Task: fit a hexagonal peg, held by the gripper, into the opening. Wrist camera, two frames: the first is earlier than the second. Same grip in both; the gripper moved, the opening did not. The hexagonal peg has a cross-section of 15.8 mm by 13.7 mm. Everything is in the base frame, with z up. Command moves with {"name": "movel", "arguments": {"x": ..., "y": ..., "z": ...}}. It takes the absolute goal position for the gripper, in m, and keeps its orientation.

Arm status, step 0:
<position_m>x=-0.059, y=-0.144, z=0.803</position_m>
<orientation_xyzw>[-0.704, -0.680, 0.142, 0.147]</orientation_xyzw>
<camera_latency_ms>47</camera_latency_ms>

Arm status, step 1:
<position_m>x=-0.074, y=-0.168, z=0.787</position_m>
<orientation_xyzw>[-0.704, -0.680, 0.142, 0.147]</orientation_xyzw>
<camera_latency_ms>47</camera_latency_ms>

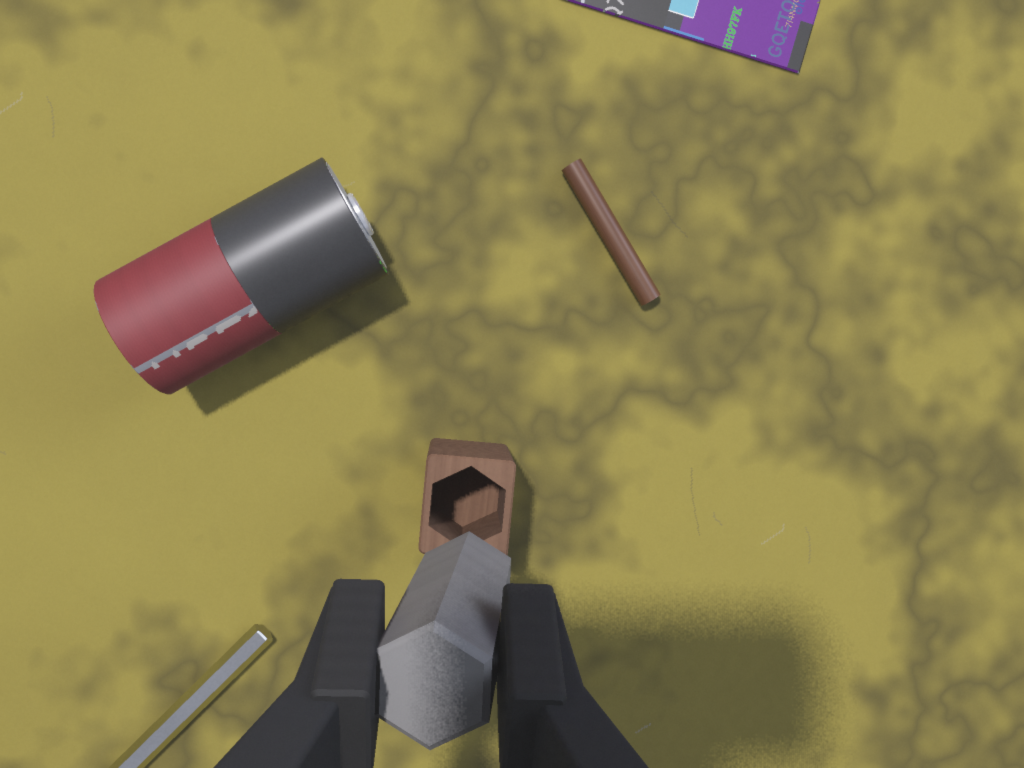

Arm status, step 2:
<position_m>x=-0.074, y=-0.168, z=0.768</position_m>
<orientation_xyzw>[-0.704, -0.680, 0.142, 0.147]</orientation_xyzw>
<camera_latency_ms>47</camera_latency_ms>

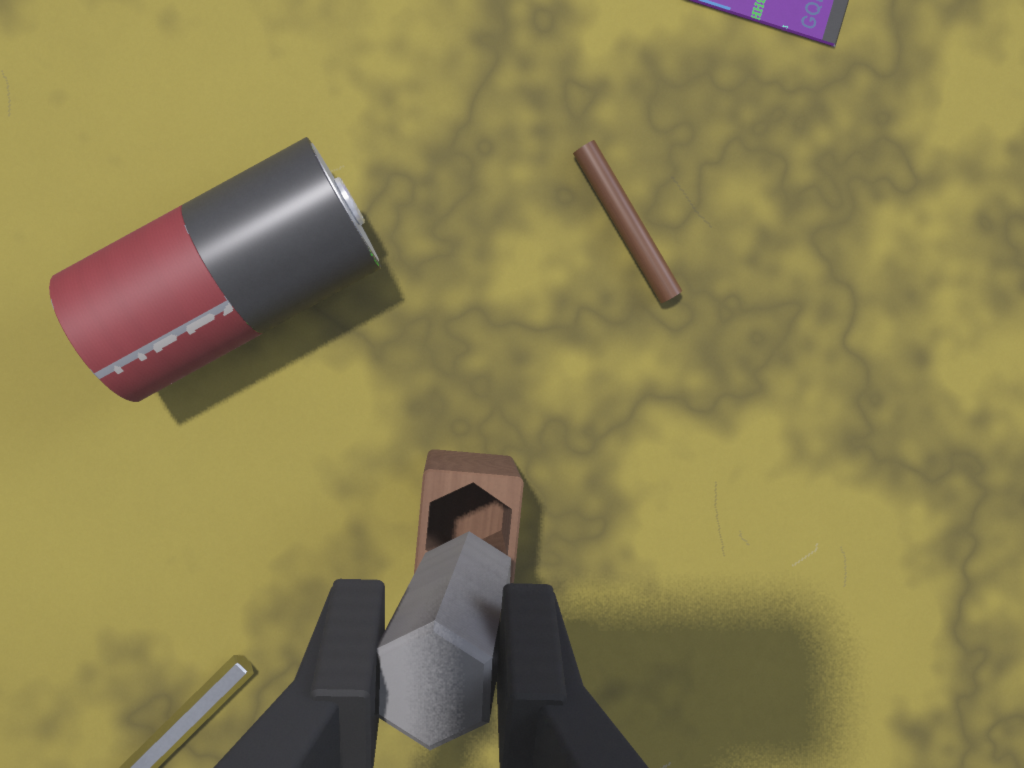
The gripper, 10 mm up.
{"name": "movel", "arguments": {"x": -0.074, "y": -0.168, "z": 0.778}}
